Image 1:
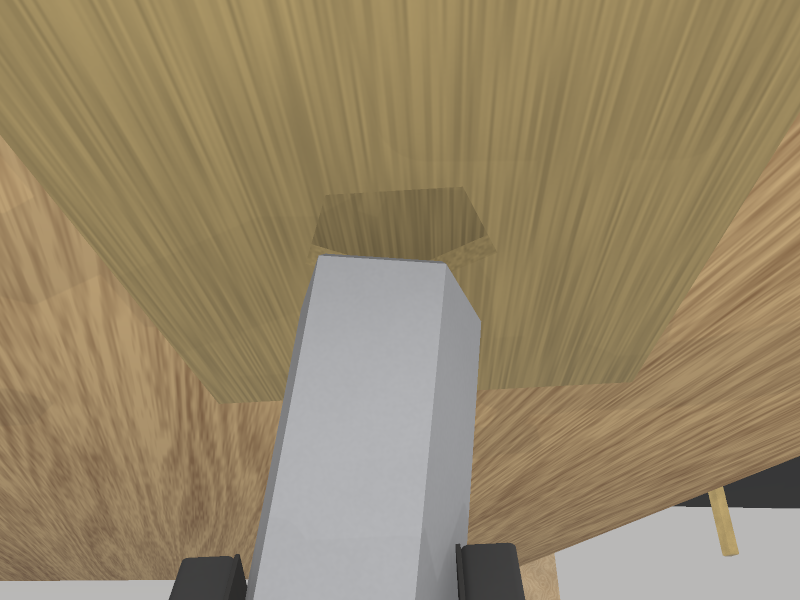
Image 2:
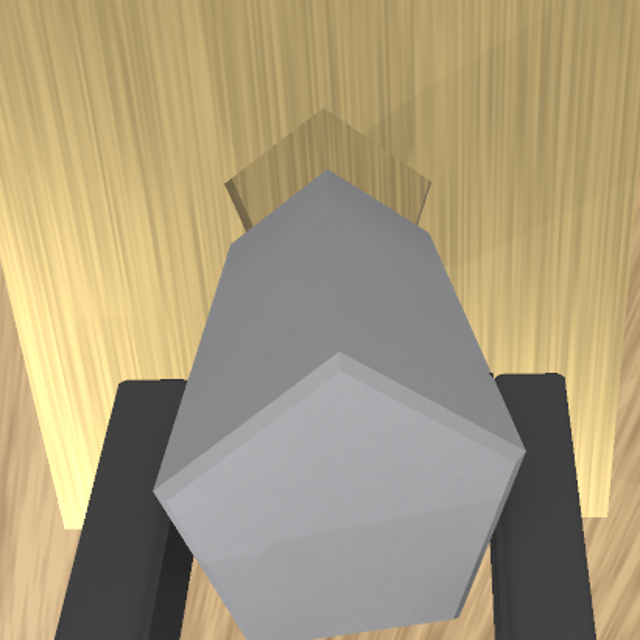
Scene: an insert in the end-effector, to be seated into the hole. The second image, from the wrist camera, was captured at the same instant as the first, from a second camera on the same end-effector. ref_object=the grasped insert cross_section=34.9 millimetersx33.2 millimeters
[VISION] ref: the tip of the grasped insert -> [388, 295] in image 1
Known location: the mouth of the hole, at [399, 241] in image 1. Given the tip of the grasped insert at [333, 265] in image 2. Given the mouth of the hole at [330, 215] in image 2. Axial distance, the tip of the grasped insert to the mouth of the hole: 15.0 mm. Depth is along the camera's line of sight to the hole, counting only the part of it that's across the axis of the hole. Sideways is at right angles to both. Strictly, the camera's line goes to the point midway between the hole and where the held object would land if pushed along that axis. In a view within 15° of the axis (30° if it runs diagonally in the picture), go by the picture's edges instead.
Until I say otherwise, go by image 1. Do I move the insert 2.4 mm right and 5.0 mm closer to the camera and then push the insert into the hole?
Not yet. That move goes the wrong way. Swing the insert's tail end 8° right, pivoting on its leading end. Shift the insert 2.4 mm right and 5.0 mm farther from the camera. Then guide it straight in.
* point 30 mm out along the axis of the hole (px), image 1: [404, 380]
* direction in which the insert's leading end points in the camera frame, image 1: [0.11, -0.88, 0.47]
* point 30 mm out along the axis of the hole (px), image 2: [306, 269]
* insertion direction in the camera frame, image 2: [-0.03, -0.36, 0.93]
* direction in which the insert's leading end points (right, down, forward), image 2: [-0.17, -0.36, 0.92]
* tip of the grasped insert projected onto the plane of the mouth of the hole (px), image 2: [342, 239]
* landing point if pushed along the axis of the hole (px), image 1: [386, 228]
